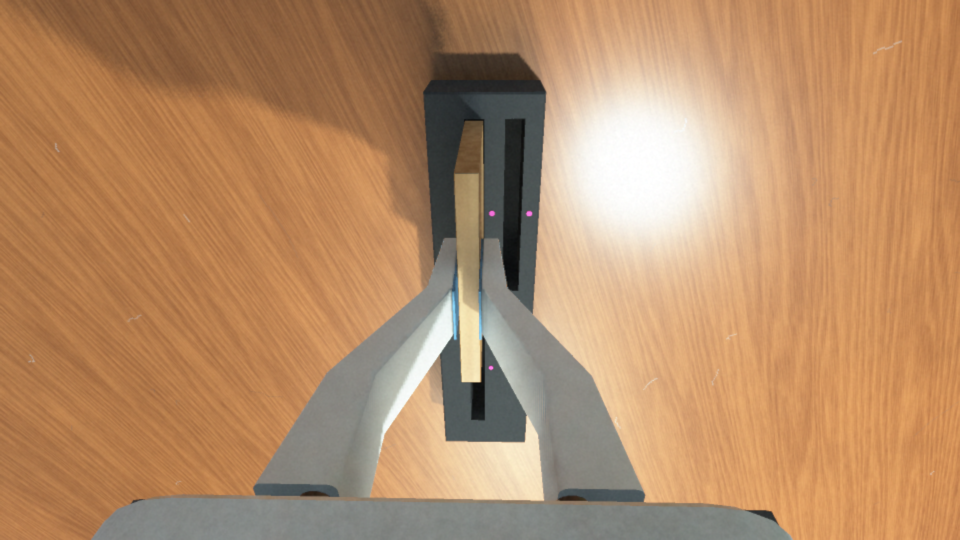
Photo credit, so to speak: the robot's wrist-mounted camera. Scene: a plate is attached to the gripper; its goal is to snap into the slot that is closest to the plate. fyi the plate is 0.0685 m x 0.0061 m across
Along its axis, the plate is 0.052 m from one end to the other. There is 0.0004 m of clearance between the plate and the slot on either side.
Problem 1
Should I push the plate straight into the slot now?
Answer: Yes. It's lined up and straight, so slide it straight in.

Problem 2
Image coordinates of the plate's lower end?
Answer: x=475, y=214

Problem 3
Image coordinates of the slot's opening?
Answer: x=475, y=213

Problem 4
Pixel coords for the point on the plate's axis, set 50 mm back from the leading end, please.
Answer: x=469, y=287

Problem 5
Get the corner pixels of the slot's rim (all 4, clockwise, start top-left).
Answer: x=464, y=118, x=484, y=118, x=484, y=290, x=468, y=290

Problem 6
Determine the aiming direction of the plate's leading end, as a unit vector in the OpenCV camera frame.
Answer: [0.02, -0.51, 0.86]

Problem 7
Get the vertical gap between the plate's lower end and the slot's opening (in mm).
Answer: 1 mm

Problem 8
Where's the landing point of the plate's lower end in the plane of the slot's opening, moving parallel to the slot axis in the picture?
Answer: x=475, y=212

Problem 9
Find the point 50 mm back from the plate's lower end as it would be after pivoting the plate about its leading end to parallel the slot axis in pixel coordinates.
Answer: x=469, y=287
